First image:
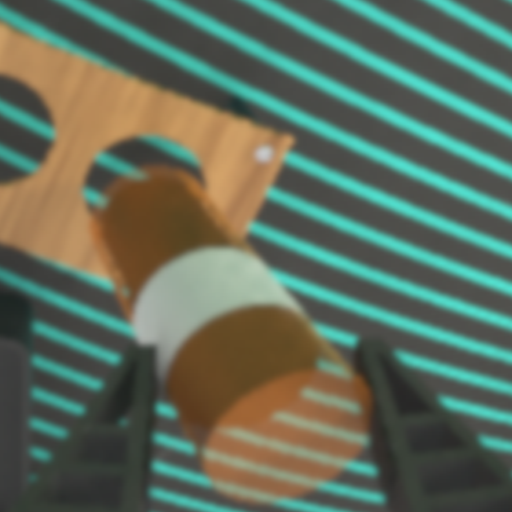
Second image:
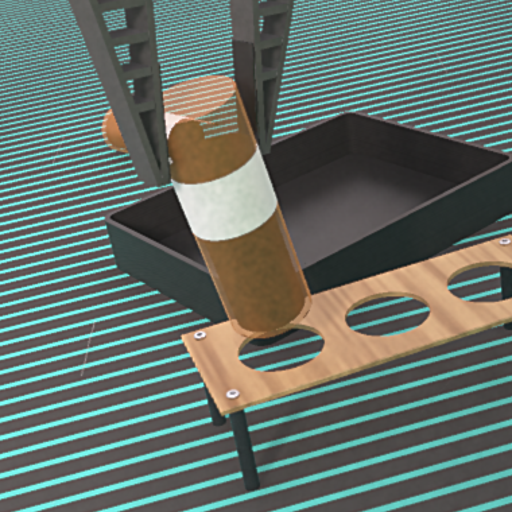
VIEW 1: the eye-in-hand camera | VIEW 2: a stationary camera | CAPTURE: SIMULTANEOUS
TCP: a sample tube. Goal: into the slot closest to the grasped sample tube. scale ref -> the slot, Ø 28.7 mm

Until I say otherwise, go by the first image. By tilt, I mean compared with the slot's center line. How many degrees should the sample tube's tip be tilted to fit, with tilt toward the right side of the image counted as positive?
10°

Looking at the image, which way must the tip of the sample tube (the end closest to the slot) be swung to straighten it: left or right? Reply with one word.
right

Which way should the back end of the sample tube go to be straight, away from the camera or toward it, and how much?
Toward the camera, 2 degrees.

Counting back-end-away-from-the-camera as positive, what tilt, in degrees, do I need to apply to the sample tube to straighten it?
-2 degrees

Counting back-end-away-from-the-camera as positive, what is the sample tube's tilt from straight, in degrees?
2 degrees

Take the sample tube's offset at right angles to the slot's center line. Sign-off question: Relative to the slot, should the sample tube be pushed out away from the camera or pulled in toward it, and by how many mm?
In toward the camera, 1 mm

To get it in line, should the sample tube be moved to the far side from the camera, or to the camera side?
To the camera side, 1 mm.
